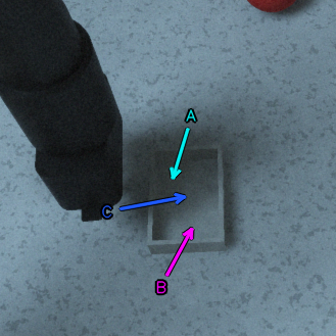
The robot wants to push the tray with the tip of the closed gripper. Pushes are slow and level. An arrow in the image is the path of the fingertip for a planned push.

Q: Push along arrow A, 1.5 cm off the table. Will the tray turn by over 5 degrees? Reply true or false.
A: true
